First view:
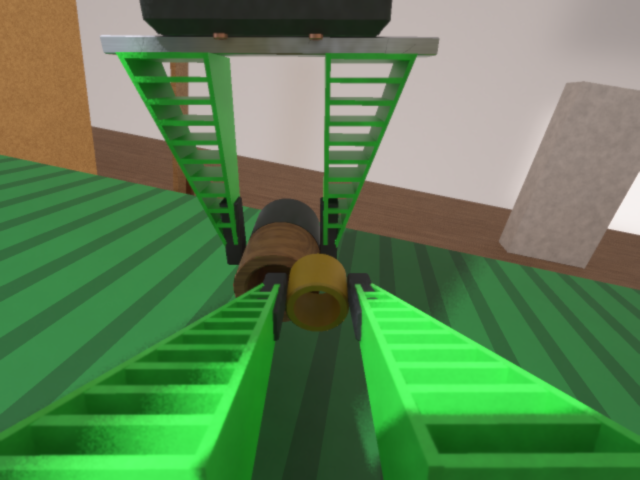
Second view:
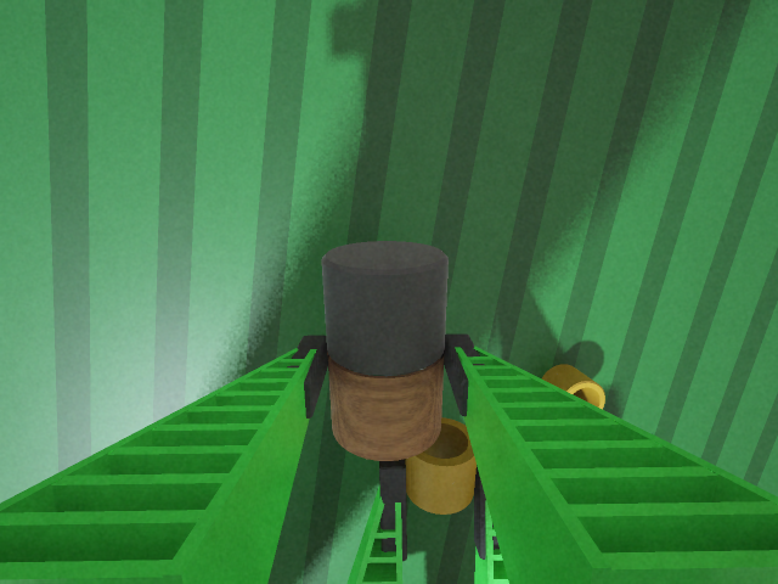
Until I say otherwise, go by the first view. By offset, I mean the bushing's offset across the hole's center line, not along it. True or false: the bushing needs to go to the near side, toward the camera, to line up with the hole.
False
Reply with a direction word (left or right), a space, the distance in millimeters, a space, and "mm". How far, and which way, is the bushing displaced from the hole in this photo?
right 17 mm
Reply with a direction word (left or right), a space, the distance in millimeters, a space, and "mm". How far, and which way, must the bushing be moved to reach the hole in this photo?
left 17 mm
